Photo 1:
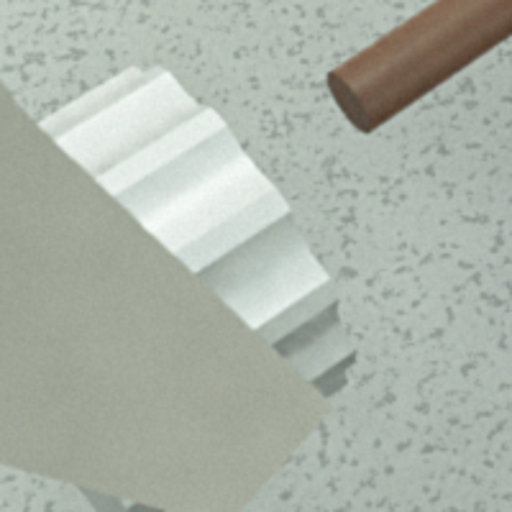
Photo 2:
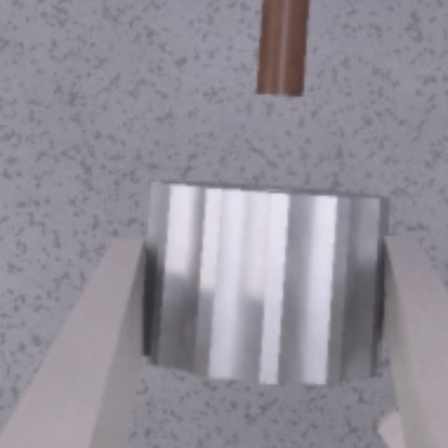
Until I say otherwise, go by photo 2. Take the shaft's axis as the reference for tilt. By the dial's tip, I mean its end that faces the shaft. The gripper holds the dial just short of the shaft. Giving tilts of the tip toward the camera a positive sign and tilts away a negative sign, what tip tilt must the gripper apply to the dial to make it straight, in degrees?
+3°

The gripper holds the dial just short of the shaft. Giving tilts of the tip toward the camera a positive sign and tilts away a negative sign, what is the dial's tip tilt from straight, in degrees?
-3°

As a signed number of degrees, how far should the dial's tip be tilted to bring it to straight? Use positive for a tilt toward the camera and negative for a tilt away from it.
+3°

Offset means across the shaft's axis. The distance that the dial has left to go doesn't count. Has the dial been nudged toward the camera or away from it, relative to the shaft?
Away from it
